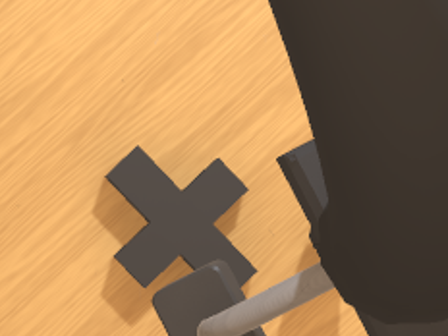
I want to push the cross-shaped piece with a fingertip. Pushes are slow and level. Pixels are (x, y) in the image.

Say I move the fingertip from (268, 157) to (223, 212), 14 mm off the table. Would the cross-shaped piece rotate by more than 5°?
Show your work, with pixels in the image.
In the image, it goes mostly down.
The center of mass is at (180, 223).
The push's line passes right of the center of mass.
Pushing down, right of the center of mass, turns it clockwise.
Answer: Yes.
